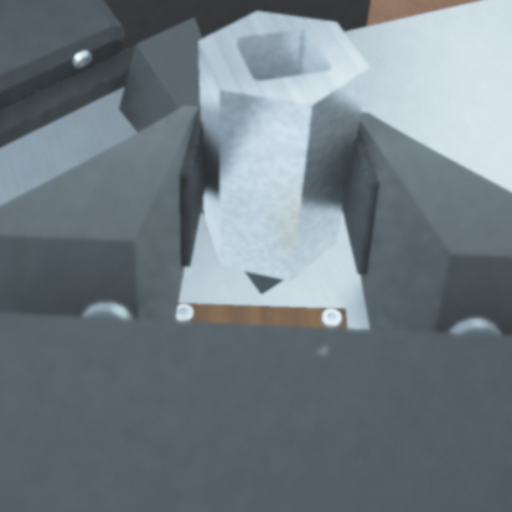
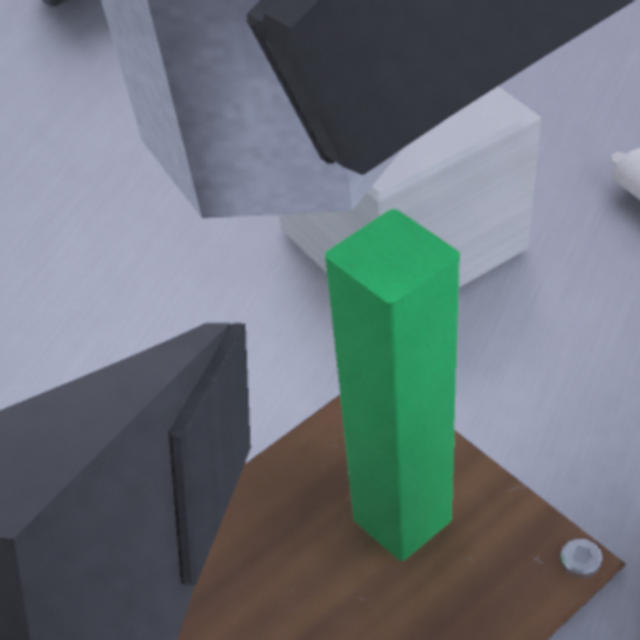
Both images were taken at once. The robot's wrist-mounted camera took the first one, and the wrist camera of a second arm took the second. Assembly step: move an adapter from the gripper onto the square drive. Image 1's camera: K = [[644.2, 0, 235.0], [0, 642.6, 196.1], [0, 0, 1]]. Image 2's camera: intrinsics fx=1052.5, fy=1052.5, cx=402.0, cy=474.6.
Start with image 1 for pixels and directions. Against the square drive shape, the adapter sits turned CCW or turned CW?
CCW
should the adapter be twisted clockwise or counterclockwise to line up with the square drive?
clockwise
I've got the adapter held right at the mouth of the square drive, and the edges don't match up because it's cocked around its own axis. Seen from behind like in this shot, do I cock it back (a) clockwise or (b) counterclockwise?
a
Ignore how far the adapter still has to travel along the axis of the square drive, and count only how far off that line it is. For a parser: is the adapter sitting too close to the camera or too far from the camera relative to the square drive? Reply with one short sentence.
It is too far from the camera.
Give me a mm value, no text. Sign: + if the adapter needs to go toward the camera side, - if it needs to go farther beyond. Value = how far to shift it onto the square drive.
14.4
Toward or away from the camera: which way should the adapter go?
Toward the camera
